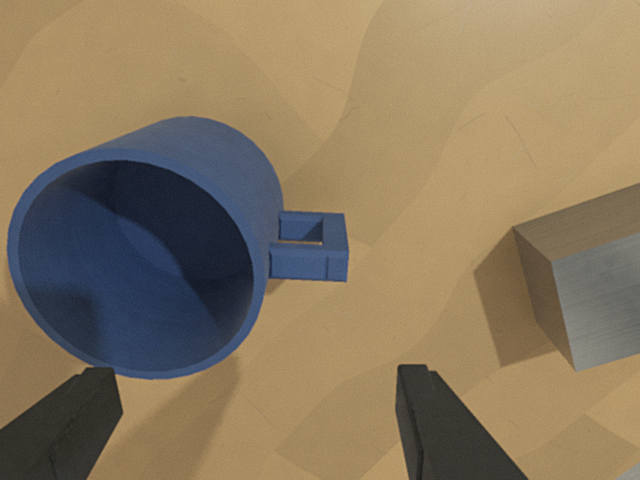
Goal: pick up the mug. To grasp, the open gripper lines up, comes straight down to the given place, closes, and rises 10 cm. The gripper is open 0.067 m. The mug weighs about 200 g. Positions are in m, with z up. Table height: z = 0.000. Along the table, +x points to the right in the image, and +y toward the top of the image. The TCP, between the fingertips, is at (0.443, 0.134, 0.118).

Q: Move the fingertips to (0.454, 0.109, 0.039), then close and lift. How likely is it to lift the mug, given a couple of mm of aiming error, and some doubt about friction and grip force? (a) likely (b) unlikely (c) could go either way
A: b

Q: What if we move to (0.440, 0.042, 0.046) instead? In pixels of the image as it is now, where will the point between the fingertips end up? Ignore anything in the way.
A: (279, 444)

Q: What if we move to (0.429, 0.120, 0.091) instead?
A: (224, 364)

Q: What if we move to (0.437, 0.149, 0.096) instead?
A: (241, 288)
